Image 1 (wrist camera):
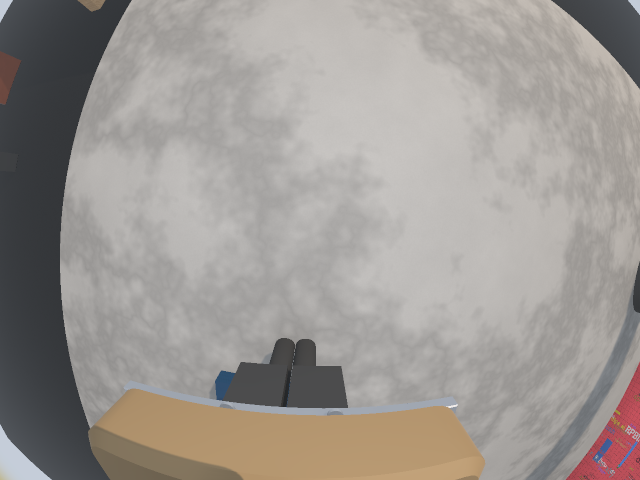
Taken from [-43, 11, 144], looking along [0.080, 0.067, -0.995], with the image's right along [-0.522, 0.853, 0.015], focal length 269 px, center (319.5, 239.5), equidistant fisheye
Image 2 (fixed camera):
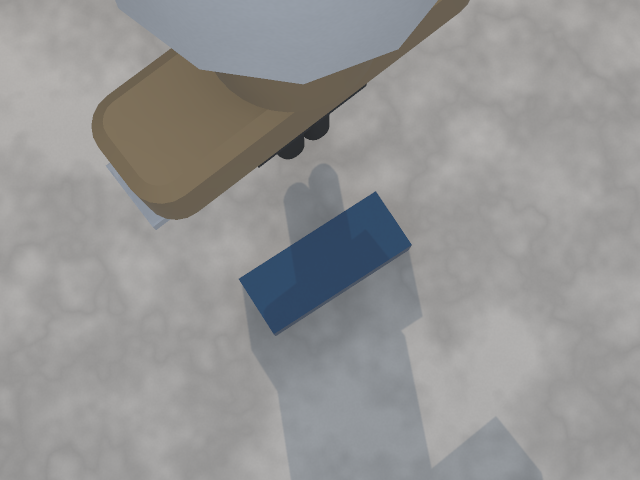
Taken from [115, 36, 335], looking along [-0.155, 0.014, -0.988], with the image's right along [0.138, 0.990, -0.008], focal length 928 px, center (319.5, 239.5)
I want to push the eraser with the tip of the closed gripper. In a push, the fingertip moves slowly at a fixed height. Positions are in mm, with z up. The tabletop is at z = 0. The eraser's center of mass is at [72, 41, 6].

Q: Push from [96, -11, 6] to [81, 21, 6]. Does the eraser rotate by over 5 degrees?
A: No
